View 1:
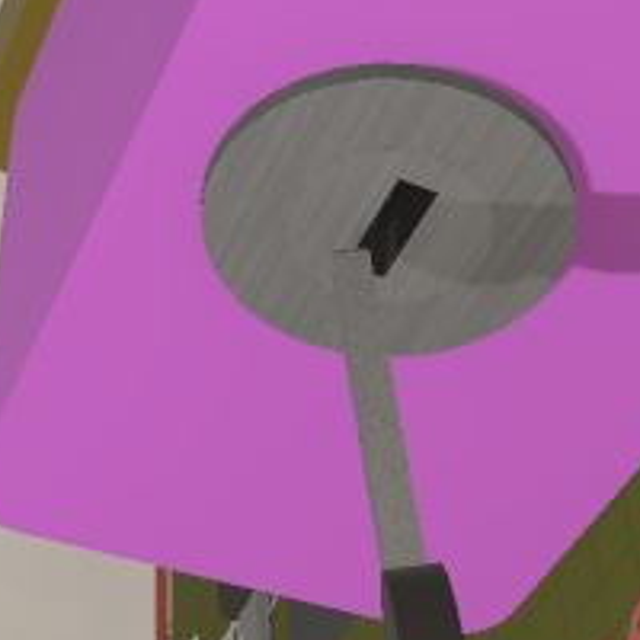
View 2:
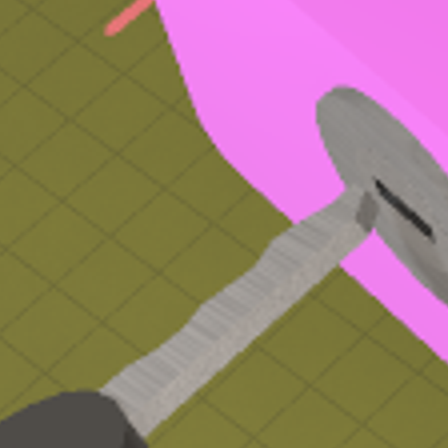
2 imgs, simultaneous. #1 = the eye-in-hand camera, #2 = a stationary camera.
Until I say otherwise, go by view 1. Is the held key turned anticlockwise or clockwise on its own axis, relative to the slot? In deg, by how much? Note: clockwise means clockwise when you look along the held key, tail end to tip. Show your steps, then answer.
Across its tip, its midline runs from (331, 263) to (365, 260)
Matched to the slot, that would run from (332, 257) to (364, 265)
So it's rolled about 27° anticlockwise
Answer: anticlockwise, 27°

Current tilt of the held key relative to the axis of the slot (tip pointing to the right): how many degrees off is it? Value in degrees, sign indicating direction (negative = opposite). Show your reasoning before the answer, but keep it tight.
Tip at (348, 261)
20 mm back along its center line: (389, 493)
If it were straight, that would be at (355, 487)
The difference has a component of 33.5 px to the right
At about 16.07 px/mm, that's 33.5 / 16.07 = 2.1 mm
Its tail end leans asin(2.1 / 20) = 6° that way, so its tip points to the left
Answer: -6

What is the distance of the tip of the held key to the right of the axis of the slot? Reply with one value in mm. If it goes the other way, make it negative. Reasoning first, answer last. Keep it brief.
Tip at (348, 261), slot at (391, 229)
Gap along the axis ≈ 2.0 mm
Pushed straight in, it lands at (347, 242)
Its miss has a component of 43.8 px to the left
Scale that way ≈ 14.58 px/mm
Offset = 43.8 / 14.58 = 3.0 mm
Answer: -3.0

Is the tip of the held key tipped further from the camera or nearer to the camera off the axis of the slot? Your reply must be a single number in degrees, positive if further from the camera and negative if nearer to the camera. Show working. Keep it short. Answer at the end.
If it were straight, the held key would be seen about 44° from end-on
It's seen about 46° from end-on
Its tail end leans 46 - 44 = 2° further from the camera, so its tip points nearer to the camera
Answer: -2

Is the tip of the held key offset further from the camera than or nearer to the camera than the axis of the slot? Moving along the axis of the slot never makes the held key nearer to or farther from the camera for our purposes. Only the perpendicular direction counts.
further
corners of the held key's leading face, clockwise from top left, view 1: (330, 251), (365, 247), (366, 272), (332, 276)
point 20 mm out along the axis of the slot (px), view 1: (402, 450)
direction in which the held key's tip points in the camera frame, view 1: [-0.20, -0.82, 0.53]
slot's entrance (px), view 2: (404, 210)
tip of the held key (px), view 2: (367, 194)
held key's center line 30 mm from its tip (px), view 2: (112, 422)
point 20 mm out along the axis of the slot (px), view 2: (229, 345)
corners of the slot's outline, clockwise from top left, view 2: (372, 174), (431, 226), (437, 246), (378, 194)
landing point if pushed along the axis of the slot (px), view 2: (384, 181)

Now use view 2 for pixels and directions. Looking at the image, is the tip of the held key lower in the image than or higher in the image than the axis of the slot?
higher
